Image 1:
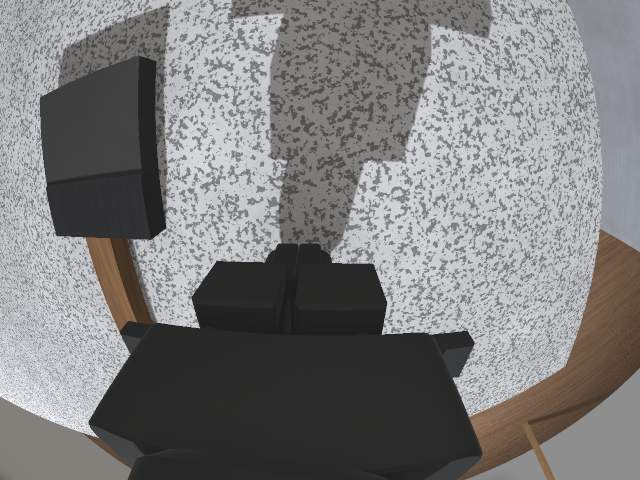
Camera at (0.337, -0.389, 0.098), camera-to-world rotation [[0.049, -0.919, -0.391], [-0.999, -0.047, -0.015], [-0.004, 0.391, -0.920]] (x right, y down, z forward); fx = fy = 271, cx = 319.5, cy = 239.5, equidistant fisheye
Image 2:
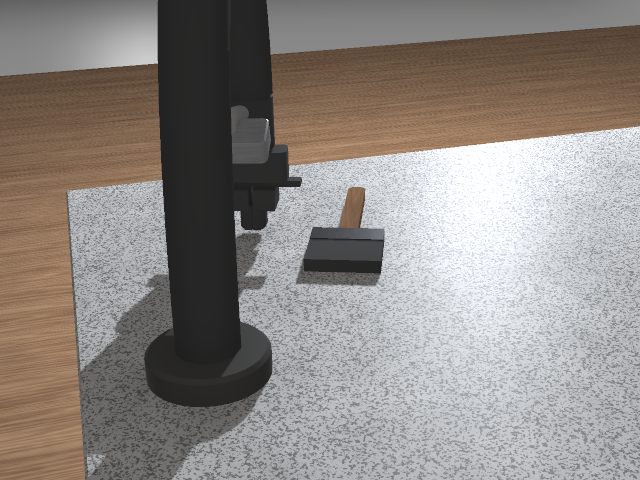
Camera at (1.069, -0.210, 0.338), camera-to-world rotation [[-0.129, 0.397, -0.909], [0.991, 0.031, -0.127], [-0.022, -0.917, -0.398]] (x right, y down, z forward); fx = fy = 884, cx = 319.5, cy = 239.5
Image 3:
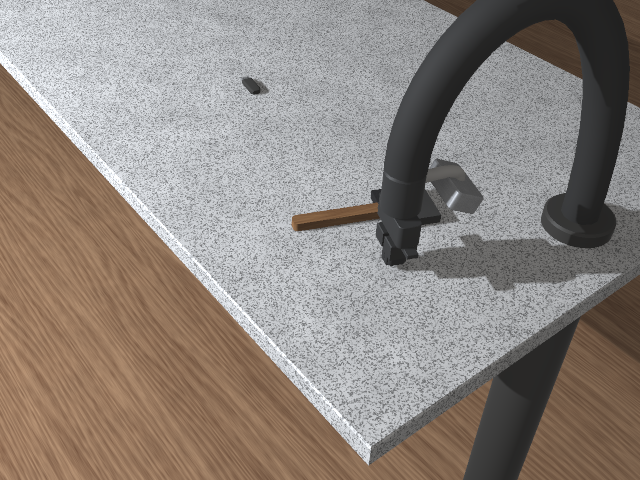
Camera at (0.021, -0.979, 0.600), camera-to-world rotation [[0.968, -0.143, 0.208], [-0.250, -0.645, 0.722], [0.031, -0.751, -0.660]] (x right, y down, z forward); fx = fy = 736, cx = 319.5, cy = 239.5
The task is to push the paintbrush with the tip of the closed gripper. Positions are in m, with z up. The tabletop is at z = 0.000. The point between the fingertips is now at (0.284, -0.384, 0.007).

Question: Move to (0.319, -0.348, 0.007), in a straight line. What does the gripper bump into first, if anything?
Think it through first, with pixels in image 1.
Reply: Path of the gripper's tip: (299, 273) to (204, 182)
Height above the table: 0.007 m to 0.007 m
Nothing is in the way.
Answer: Nothing
